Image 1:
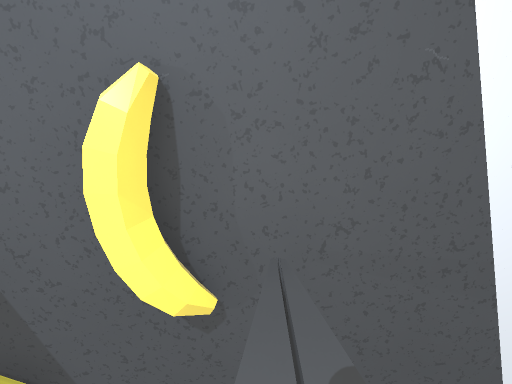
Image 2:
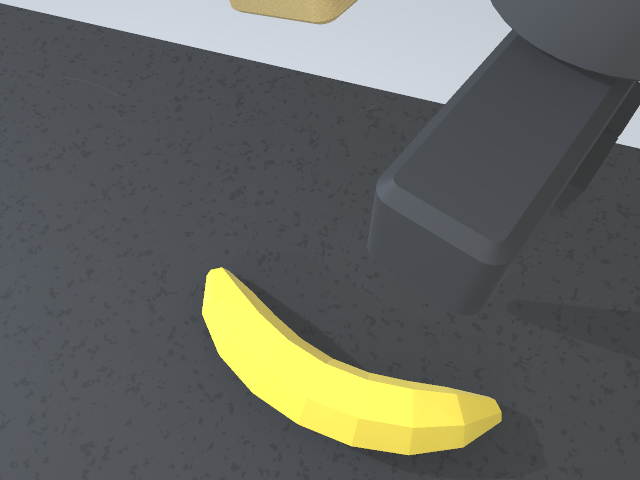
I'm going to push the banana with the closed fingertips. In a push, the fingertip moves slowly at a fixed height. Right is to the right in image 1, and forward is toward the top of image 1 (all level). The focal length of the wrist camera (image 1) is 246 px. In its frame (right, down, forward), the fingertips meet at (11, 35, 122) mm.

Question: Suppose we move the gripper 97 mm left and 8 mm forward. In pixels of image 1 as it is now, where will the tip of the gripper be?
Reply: (79, 247)

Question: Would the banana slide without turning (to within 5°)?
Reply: No.

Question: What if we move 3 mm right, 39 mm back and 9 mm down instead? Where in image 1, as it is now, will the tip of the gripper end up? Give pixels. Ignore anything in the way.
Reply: (279, 313)

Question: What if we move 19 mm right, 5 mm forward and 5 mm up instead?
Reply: (318, 261)

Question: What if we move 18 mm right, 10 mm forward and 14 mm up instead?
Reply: (322, 263)

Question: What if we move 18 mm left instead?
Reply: (240, 263)

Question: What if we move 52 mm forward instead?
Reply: (280, 159)
